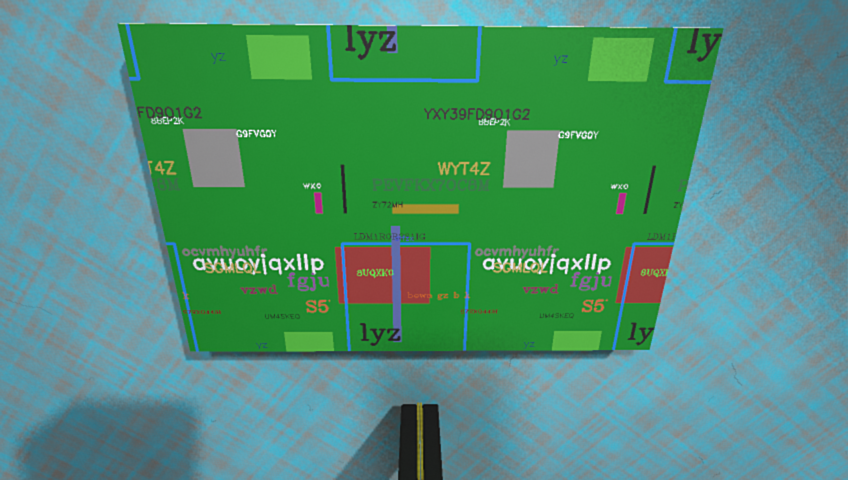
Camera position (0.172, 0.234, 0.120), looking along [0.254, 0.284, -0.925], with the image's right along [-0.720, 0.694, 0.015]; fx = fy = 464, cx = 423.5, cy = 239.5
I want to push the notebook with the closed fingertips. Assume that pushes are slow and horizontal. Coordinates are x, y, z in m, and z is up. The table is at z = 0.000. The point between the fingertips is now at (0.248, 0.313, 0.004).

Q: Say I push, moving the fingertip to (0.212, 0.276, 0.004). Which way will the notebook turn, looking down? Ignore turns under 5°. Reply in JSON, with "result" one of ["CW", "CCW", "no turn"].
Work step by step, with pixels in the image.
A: The push goes from (419, 417) to (419, 272).
In the image, it goes mostly up.
The center of mass is at (422, 203).
The push's line passes through the center of mass.
Pushing up, through the center of mass, slides it with almost no turn.
Answer: {"result": "no turn"}
